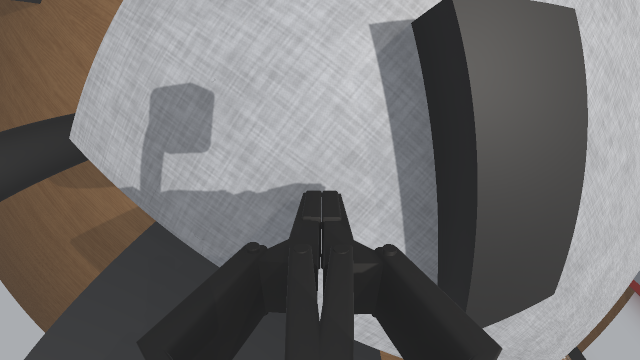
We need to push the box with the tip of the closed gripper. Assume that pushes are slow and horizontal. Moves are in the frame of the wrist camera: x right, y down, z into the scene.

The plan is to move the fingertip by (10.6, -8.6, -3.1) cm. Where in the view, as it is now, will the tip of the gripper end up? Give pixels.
(518, 51)

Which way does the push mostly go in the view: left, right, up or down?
right

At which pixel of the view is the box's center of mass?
(512, 177)

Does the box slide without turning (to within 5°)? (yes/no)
no
